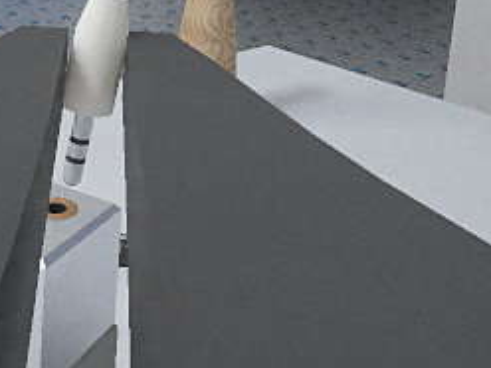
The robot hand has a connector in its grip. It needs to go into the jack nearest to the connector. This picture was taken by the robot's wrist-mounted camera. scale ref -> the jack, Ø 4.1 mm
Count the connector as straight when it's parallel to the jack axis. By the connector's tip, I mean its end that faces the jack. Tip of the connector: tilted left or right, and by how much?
Left by 9°

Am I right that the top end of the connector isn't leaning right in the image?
No

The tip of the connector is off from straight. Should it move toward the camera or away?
away

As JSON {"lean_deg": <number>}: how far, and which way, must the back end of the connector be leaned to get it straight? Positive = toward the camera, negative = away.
{"lean_deg": 3}

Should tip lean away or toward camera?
away

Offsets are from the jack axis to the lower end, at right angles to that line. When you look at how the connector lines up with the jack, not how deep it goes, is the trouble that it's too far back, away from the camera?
No

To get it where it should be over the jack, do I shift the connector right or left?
left

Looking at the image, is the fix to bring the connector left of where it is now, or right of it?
The fix is to bring it left.
